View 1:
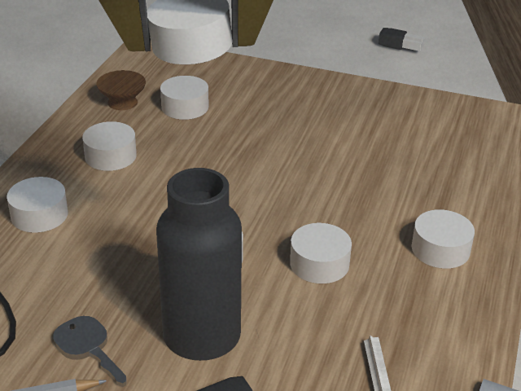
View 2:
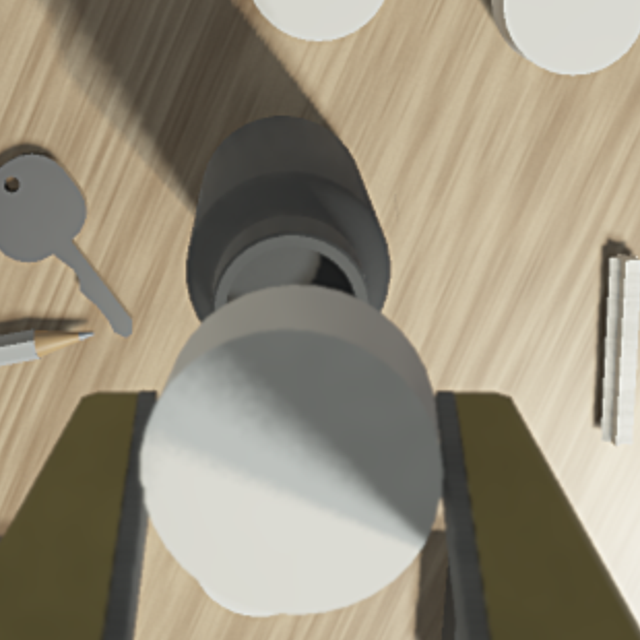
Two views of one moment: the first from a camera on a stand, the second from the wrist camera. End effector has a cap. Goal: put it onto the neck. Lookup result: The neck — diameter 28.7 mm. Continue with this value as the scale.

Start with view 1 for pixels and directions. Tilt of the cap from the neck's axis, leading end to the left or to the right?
right

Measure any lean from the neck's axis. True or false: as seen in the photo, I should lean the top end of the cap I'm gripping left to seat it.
False

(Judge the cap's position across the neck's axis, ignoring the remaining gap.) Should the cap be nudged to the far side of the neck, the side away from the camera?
No
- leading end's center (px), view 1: [192, 44]
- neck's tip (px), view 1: [198, 184]
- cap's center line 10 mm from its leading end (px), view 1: [189, 23]
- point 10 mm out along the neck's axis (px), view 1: [197, 167]
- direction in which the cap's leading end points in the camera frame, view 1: [0.07, 0.78, 0.62]
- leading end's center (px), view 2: [299, 415]
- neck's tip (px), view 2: [291, 310]
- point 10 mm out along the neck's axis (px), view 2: [293, 328]
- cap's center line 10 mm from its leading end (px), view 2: [294, 450]
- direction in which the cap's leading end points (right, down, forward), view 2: [0.06, -0.15, 0.99]
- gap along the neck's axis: 67.9 mm
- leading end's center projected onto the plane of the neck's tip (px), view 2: [287, 268]
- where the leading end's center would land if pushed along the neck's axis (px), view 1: [196, 175]

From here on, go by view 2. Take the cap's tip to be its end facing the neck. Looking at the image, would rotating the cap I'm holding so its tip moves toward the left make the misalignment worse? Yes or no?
No
